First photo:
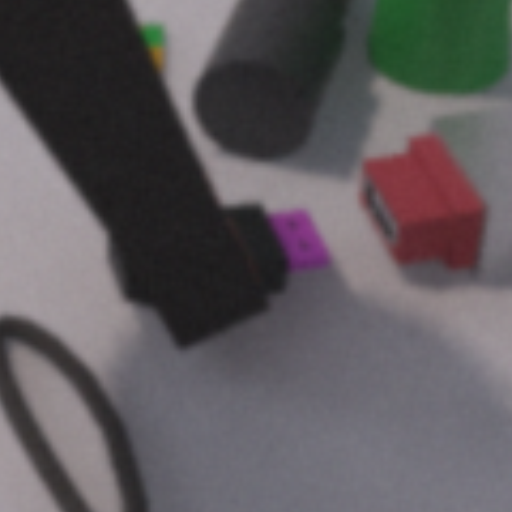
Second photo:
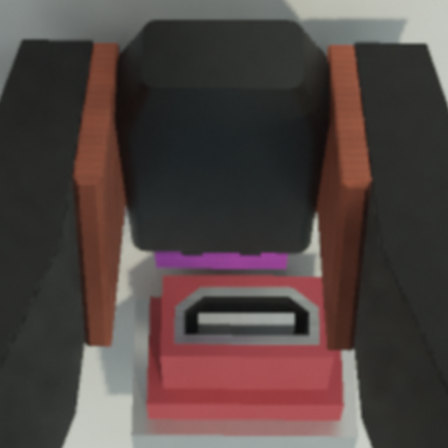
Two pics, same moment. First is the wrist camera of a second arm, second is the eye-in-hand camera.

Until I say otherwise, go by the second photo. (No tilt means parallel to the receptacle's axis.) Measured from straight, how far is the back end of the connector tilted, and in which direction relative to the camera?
4°, toward the camera

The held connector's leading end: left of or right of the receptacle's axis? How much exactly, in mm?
Left, 3 mm

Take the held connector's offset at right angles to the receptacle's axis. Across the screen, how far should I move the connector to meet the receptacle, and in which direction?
3 mm to the right

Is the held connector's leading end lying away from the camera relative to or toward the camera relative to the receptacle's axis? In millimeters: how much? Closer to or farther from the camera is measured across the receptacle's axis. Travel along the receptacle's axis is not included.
Away, 1 mm

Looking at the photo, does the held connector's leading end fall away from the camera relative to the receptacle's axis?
Yes
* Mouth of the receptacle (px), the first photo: (379, 212)
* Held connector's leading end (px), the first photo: (318, 240)
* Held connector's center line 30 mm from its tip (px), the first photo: (166, 260)
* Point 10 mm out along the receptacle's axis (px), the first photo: (330, 221)
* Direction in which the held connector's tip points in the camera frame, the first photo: [0.96, -0.11, 0.26]
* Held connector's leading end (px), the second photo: (221, 250)
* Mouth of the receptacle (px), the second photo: (246, 315)
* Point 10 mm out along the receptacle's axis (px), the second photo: (248, 277)
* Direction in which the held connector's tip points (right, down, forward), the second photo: [0.03, 0.42, 0.91]
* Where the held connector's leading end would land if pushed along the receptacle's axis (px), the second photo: (220, 303)
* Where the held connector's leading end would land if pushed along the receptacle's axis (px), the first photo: (384, 228)

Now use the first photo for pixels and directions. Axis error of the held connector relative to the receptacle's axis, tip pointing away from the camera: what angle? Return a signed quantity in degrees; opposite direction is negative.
+3
